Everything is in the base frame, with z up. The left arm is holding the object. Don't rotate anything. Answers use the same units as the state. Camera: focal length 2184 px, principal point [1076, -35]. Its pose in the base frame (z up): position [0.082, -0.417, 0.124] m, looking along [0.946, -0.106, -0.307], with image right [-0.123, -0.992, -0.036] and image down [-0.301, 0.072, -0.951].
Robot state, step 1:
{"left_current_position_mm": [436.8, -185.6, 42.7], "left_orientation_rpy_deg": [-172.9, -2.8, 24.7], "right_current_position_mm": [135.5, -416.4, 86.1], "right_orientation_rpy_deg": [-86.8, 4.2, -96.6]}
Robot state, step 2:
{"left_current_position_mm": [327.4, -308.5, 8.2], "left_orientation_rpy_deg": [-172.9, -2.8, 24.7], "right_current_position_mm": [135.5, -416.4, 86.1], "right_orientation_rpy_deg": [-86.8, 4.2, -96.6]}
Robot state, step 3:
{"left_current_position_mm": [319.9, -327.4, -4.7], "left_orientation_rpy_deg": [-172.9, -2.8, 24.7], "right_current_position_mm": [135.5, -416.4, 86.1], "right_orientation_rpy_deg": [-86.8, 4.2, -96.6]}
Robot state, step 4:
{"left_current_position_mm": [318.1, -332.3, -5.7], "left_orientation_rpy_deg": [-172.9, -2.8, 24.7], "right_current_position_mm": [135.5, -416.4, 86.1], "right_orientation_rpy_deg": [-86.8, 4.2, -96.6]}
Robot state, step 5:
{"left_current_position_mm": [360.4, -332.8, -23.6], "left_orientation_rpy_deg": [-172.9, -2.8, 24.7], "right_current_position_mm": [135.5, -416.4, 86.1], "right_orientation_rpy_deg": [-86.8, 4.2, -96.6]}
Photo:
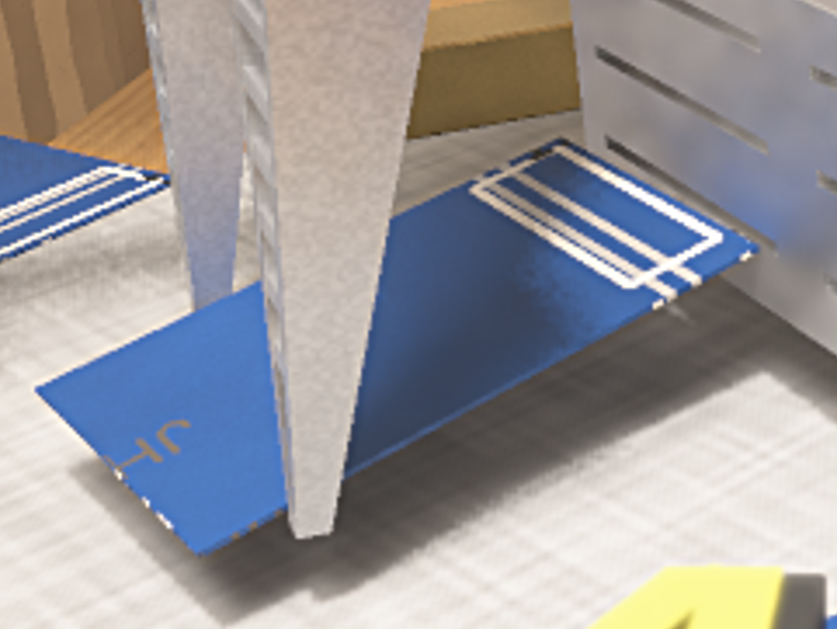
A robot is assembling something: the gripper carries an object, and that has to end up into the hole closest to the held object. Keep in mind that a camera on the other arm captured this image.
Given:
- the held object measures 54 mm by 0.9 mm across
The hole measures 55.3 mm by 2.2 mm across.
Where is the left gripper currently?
[360.4, -332.8, -23.6]
